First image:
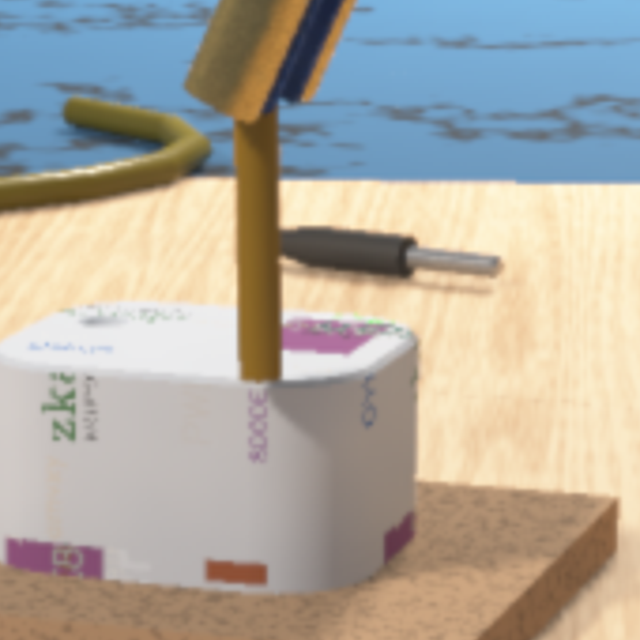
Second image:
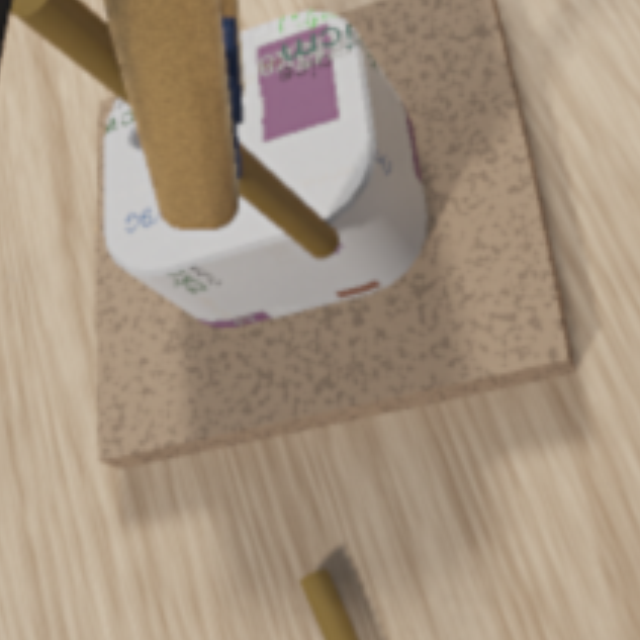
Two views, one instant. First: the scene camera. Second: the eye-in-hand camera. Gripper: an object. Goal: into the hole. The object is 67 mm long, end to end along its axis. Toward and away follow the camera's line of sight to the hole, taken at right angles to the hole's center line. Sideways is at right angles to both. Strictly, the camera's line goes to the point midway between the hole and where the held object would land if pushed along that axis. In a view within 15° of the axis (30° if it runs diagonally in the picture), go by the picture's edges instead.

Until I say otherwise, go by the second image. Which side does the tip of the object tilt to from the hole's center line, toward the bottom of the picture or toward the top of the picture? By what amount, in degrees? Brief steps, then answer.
Tip at (323, 242)
50 mm back along its center line: (129, 75)
If it were straight, that would be at (134, 54)
The difference has a component of 18.5 px toward the bottom of the picture
At about 9.65 px/mm, that's 18.5 / 9.65 = 1.9 mm
Its tail end leans asin(1.9 / 50) = 2° that way, so its tip points toward the top of the picture
So: Up, 2°
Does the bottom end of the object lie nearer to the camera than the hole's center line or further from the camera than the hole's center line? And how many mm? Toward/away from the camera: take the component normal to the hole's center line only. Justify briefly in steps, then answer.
The second image: tip at (323, 242), hole at (143, 134)
The first image: tip at (260, 377), hole at (103, 321)
Let g be the gap along the axis, d the offset away from the second image's camera, and s the offset downward in the second image
s ≈ -6.8 mm
In the second image it looks -29.2 mm out along the axis: 0.71 g + 0.7 d + 0.02 s = -29.2
In the first image it looks -6.5 mm out along the axis: 0.98 g + 0.19 d - 0.05 s = -6.5
Solving: g = 1.3 mm, d = -42.9 mm
So: Nearer, 42.9 mm
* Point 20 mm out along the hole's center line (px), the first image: (103, 162)
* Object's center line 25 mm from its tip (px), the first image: (257, 164)
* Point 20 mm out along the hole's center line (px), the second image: (75, 75)
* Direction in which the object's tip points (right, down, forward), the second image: [0.42, 0.21, 0.88]
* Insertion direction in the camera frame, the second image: [0.42, 0.26, 0.87]
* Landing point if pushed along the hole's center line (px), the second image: (326, 245)
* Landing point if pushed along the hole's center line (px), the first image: (260, 387)
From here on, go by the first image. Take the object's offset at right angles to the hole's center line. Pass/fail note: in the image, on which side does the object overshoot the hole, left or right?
Right
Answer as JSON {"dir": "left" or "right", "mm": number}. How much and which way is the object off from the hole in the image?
{"dir": "right", "mm": 18.9}
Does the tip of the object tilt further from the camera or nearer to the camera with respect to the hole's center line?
Further
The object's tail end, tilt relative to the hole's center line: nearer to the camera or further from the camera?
Nearer
